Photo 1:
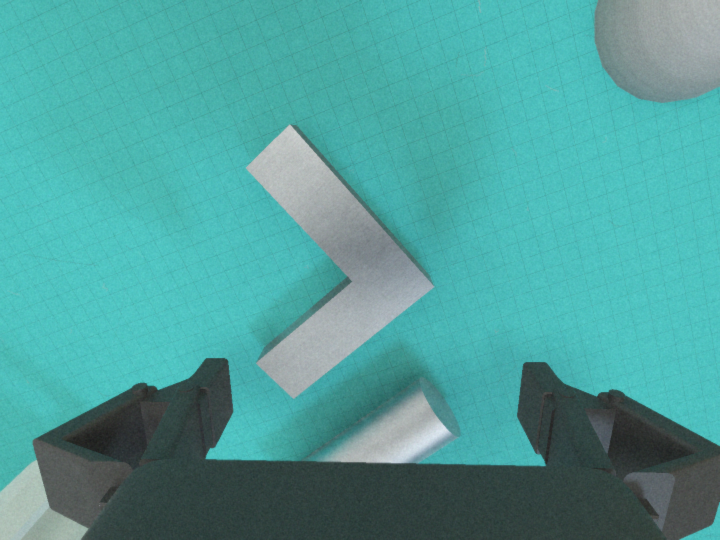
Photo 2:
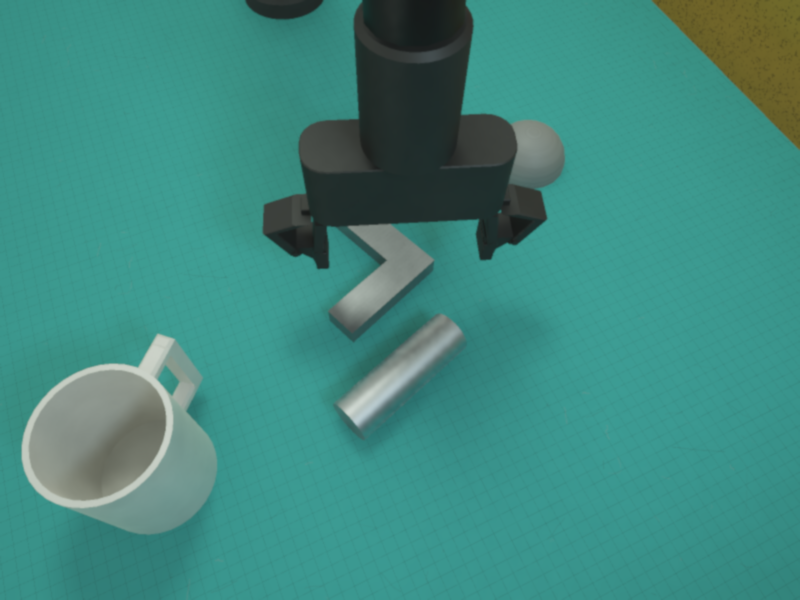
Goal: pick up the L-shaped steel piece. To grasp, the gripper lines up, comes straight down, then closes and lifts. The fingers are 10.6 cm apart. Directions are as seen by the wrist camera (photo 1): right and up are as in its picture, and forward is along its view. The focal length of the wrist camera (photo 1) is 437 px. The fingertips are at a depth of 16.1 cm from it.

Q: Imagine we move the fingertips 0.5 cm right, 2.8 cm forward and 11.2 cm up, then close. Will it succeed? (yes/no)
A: no
